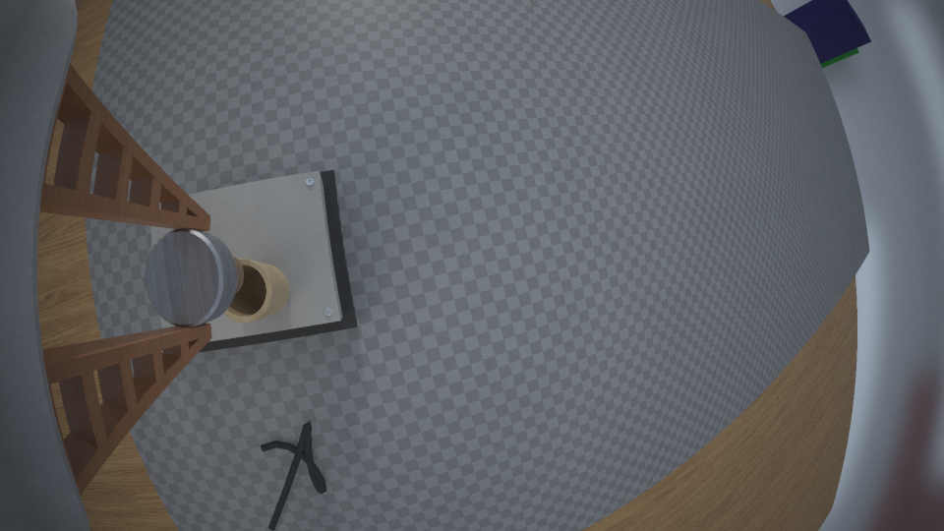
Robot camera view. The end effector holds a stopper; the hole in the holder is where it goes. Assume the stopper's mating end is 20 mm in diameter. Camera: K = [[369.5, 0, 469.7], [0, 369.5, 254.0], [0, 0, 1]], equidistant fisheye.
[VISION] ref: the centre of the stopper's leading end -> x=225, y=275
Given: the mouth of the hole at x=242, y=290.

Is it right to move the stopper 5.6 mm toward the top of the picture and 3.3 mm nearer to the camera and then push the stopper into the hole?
Not yet. That move goes the wrong way. Tilt the stopper's tail end 3° toward the top of the picture and 2° nearer to the camera, pivoting on its tip. Shift the stopper 5.6 mm toward the bottom of the picture and 3.3 mm nearer to the camera. Then guide it straight in.
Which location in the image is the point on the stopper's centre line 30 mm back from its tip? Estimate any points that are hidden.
x=189, y=277
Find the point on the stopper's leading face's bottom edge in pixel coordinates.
x=225, y=296
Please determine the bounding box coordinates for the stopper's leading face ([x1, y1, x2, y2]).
[208, 254, 244, 296]
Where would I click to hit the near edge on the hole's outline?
x=266, y=291
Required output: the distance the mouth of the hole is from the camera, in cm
15.6 cm
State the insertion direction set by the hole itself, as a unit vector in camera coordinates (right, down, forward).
[-0.30, 0.09, 0.95]
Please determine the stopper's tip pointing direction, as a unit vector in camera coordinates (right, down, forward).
[-0.26, 0.03, 0.97]
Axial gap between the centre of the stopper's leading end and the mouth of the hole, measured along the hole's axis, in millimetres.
11.6 mm
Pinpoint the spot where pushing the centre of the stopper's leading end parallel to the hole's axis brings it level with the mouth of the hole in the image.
x=235, y=276
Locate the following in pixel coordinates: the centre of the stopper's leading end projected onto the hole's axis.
x=233, y=290
